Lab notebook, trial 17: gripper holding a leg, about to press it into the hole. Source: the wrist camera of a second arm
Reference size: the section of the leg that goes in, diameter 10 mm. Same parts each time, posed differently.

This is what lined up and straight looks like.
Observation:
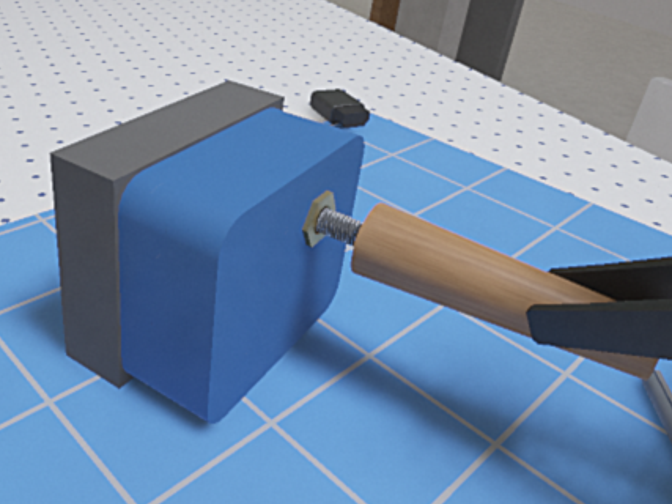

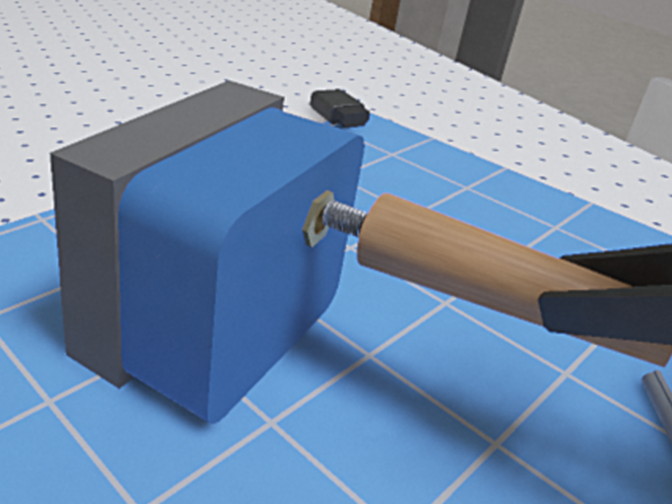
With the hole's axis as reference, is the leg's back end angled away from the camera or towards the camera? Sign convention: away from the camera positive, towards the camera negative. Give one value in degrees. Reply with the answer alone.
-2
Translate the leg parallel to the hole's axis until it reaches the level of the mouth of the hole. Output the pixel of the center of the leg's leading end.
(323, 211)
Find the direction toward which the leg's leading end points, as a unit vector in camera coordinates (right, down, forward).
[-0.80, -0.32, 0.51]

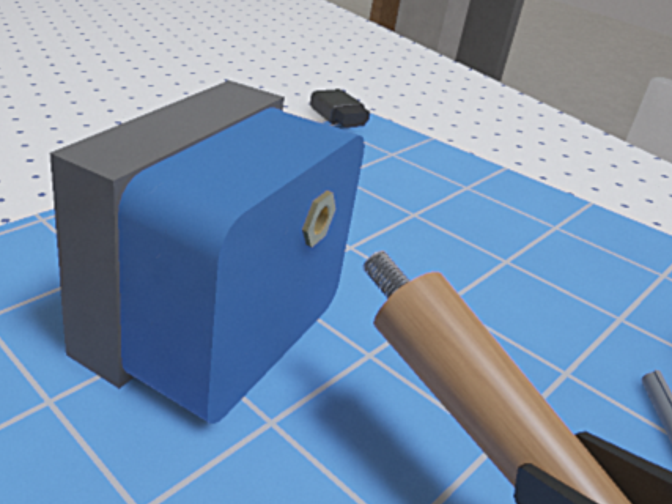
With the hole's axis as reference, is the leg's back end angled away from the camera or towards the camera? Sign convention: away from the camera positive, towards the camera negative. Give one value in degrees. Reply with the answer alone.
-13
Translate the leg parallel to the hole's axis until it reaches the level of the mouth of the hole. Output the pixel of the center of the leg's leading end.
(306, 232)
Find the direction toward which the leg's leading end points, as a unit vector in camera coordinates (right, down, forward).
[-0.47, -0.67, 0.57]

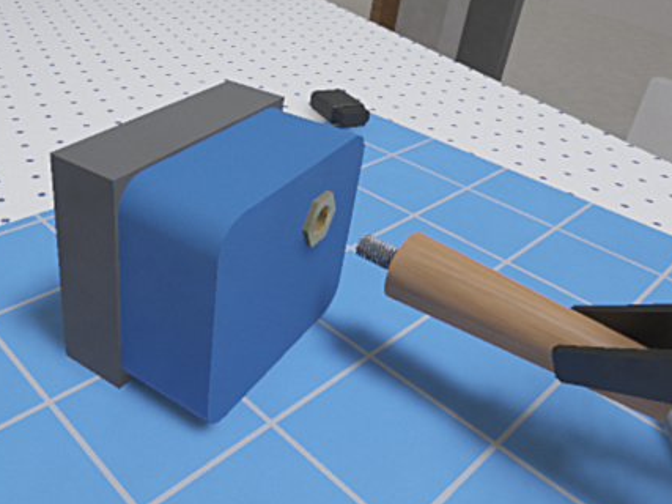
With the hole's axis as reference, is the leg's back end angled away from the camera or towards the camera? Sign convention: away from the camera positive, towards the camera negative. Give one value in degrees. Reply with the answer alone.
-6
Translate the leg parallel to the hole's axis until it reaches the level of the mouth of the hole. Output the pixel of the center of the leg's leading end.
(337, 234)
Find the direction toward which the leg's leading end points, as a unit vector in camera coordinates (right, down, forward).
[-0.74, -0.39, 0.55]
